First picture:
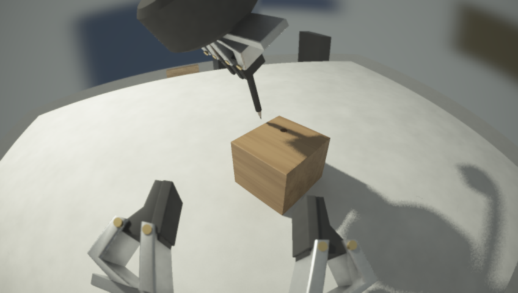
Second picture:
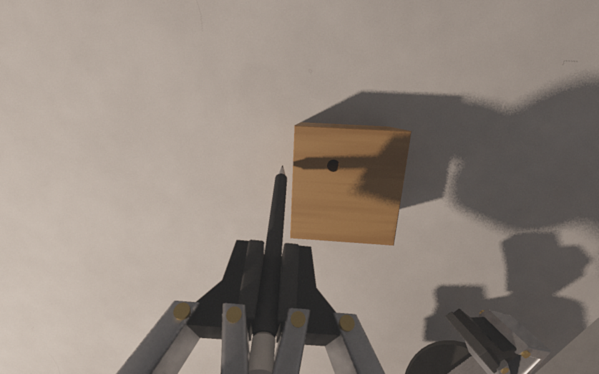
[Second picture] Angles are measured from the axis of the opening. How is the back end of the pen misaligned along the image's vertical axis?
Tilted down

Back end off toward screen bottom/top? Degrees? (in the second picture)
Toward screen bottom, 20°

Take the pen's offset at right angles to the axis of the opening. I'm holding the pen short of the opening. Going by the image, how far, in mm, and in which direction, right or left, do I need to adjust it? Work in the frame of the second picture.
31 mm, right

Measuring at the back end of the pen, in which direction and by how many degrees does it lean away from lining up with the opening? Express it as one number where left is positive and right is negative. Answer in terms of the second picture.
-3°

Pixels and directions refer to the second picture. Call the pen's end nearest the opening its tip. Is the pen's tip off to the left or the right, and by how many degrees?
The left, 3°
